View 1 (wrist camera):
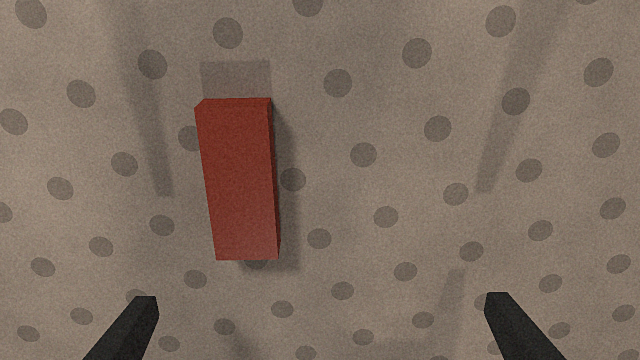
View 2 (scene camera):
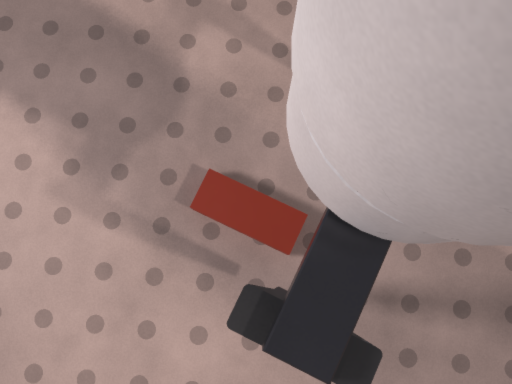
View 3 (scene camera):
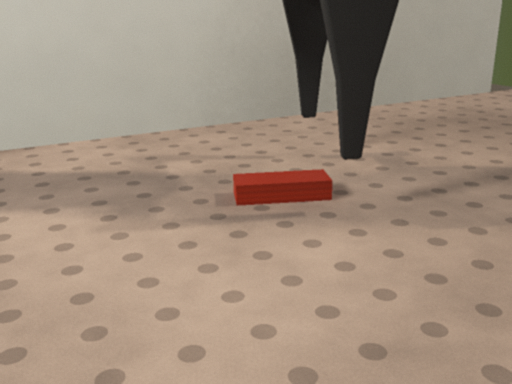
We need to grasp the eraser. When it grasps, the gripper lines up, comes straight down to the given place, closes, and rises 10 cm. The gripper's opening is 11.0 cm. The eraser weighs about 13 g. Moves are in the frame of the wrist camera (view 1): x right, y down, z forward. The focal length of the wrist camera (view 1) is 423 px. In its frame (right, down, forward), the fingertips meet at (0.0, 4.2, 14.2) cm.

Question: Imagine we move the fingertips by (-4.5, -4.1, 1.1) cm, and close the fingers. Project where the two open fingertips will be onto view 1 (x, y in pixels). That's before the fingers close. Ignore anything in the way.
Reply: (43, 183) and (348, 179)

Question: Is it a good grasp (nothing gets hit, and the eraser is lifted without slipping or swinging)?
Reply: Yes
